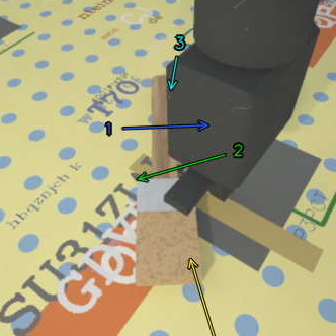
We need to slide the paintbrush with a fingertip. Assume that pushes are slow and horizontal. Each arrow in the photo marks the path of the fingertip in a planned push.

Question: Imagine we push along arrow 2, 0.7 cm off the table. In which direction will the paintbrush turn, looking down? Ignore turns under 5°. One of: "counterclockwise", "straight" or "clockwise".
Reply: counterclockwise
